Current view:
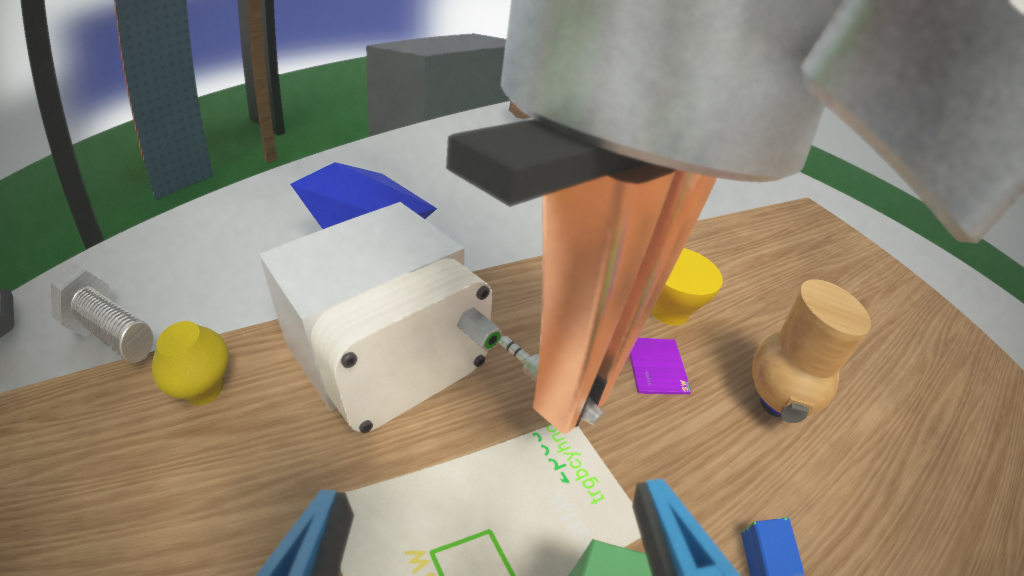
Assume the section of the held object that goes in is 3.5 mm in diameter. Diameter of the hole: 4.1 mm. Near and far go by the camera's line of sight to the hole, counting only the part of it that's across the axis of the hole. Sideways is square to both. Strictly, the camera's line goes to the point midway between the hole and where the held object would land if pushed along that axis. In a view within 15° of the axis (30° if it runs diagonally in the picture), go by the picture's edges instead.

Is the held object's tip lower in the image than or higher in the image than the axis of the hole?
higher
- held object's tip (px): [501, 338]
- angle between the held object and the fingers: 90.0°
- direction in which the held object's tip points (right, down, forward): [-0.68, -0.51, 0.53]
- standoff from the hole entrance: 3 mm
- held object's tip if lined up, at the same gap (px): [498, 345]
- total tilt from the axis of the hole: 1.1°
